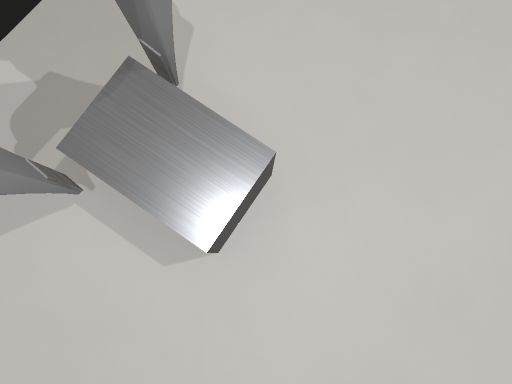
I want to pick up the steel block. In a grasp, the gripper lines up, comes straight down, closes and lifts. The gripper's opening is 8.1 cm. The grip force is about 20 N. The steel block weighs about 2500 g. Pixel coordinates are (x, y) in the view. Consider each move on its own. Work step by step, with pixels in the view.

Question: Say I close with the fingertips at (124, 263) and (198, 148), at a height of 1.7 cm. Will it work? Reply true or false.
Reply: Way in: a finger hits the steel block at (199, 133).
Answer: false

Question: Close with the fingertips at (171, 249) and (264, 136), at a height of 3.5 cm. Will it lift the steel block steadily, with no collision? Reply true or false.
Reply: Way in: clear.
The fingers overlap it by 2.2 cm from their tips.
Width at the pads: 6.1 cm
Once gripped, the pads press on it about 5° from head-on.
Weight: about 2500 g
Center of mass: (177, 163), 3.1 cm horizontally from the middle of where it's gripped
That's more twist than the pads can resist.
Answer: false
